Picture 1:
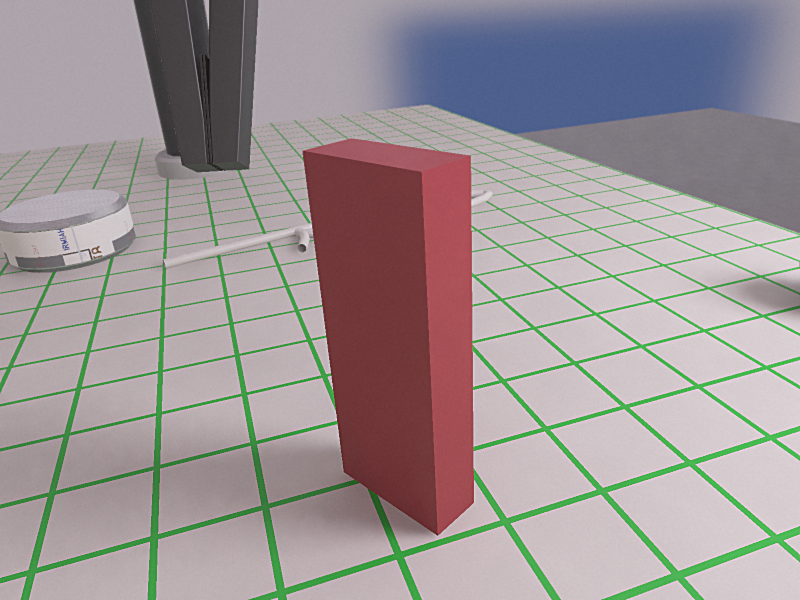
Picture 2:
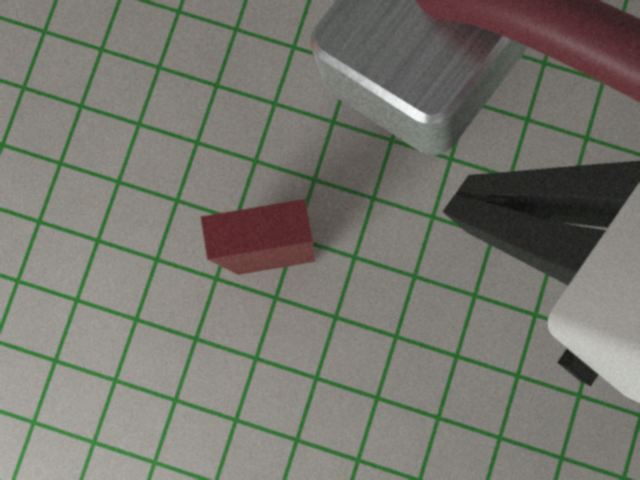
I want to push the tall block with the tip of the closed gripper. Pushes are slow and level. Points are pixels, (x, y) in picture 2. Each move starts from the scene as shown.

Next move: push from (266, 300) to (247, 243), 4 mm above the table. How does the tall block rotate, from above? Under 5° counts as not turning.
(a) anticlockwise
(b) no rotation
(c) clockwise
c

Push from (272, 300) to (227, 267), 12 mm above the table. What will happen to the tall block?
It slides, and turns clockwise by about 25° (seen from above).

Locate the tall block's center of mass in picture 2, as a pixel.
(266, 242)

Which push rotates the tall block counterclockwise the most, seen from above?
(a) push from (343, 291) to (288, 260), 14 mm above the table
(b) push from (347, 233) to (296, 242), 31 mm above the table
(a)
